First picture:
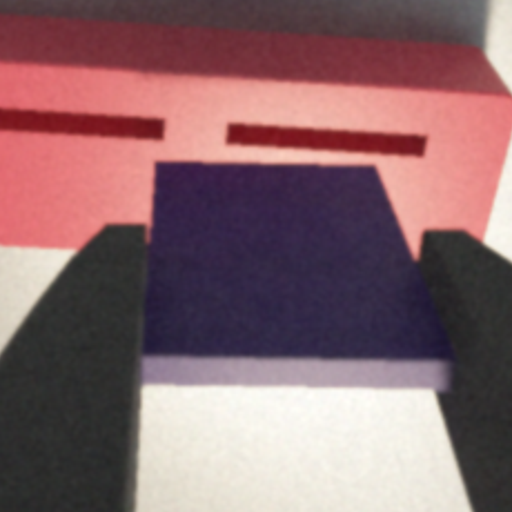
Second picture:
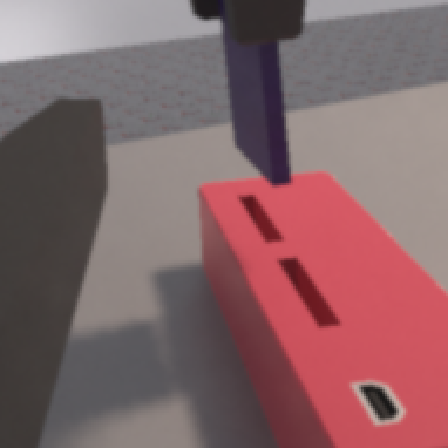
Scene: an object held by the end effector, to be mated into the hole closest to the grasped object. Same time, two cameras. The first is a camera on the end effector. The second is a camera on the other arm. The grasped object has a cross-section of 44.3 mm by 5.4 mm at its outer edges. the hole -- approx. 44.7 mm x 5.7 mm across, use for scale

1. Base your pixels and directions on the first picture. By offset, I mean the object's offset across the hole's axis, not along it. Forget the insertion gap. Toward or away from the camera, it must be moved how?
Away from the camera
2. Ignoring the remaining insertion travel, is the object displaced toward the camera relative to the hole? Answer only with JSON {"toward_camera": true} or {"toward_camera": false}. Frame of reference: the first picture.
{"toward_camera": true}
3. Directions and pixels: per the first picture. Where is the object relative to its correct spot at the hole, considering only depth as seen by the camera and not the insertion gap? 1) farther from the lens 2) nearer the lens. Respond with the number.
2
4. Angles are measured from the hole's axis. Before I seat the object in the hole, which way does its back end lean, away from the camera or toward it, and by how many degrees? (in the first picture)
Toward the camera, by 3 degrees.
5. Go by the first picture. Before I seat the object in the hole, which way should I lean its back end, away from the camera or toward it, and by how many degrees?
Away from the camera, by 3 degrees.
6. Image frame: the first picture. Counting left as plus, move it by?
-14.1 mm
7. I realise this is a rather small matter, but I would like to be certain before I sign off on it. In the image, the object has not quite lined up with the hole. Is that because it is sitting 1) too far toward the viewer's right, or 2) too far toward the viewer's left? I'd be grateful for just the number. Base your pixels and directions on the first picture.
2
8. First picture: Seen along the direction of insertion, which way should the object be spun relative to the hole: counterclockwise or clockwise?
It should be spun clockwise.
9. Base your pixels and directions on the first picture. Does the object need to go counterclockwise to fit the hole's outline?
No
